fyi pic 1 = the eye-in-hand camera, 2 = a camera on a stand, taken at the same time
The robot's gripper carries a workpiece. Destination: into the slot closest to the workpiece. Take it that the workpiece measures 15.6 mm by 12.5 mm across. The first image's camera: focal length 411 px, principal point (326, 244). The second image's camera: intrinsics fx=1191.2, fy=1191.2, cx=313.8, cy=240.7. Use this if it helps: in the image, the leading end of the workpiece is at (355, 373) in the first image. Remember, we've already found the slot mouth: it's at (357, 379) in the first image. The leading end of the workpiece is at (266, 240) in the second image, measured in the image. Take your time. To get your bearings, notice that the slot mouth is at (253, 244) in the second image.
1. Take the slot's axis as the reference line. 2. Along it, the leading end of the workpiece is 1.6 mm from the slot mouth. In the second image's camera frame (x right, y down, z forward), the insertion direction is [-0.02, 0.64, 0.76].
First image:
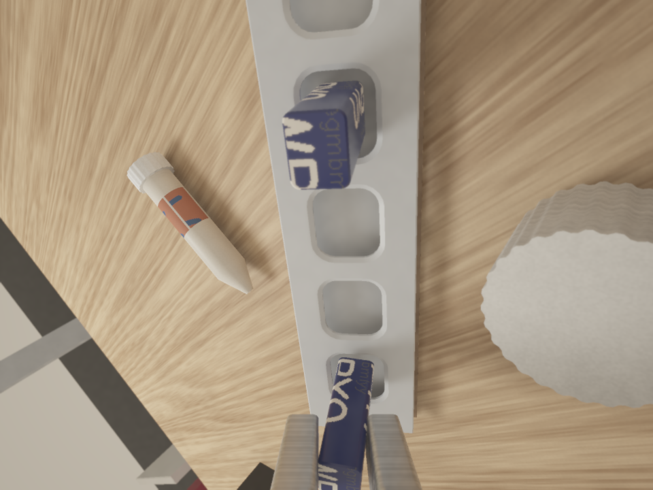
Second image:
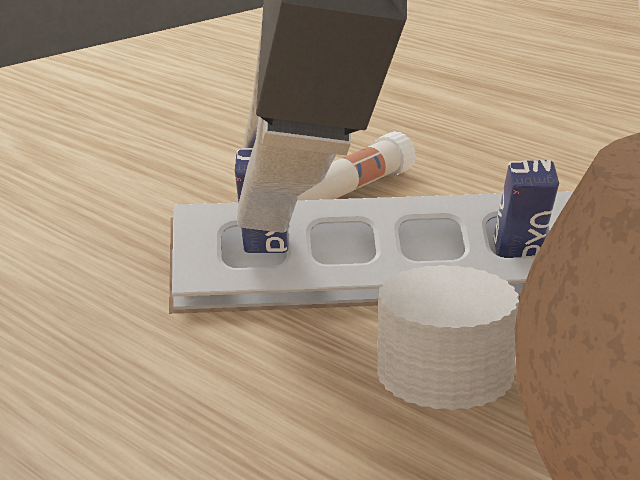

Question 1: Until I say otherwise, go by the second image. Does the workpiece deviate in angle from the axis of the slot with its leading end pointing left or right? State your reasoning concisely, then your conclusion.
Leading end at (266, 240)
10 mm back along its center line: (265, 220)
If it were straight, that would be at (266, 221)
The difference has a component of 1.5 px left
At about 2.92 px/mm, that's 1.5 / 2.92 = 0.5 mm
Its back end leans asin(0.5 / 10) = 3° that way, so its leading end points right
Final answer: right
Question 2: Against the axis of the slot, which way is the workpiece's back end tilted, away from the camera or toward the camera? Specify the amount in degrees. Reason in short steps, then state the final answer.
Leading end at (266, 240)
10 mm back along its center line: (265, 220)
If it were straight, that would be at (266, 221)
The difference has a component of 0.7 px away from the camera
At about 2.2 px/mm, that's 0.7 / 2.2 = 0.3 mm
Its back end leans asin(0.3 / 10) = 2° that way, so its leading end points toward the camera
Final answer: away, 2 degrees
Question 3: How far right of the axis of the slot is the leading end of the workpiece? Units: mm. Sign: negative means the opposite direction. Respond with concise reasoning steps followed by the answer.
Leading end at (266, 240), slot at (253, 244)
Gap along the axis ≈ 1.6 mm
Pushed straight in, it lands at (266, 243)
Its miss has a component of 13.2 px right
Scale that way ≈ 2.86 px/mm
Offset = 13.2 / 2.86 = 4.6 mm
Final answer: 4.6
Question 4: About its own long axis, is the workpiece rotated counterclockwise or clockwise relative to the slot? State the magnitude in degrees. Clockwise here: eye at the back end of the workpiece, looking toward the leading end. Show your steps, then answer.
Across its leading end, its midline runs from (245, 240) to (287, 240)
Matched to the slot, that would run from (245, 241) to (287, 238)
So it's rolled about 5° clockwise
Final answer: clockwise, 5 degrees
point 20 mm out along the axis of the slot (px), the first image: (351, 425)
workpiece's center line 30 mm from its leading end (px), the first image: (343, 451)
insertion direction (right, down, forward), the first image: [0.16, -0.48, 0.86]
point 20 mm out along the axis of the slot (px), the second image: (252, 206)
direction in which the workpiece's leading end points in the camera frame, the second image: [0.03, 0.67, 0.75]
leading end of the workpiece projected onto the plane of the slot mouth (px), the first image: (356, 369)
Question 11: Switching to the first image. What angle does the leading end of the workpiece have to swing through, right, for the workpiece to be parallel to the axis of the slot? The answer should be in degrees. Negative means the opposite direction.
-1
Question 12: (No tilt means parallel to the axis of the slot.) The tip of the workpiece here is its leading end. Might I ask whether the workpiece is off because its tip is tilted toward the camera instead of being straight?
Yes
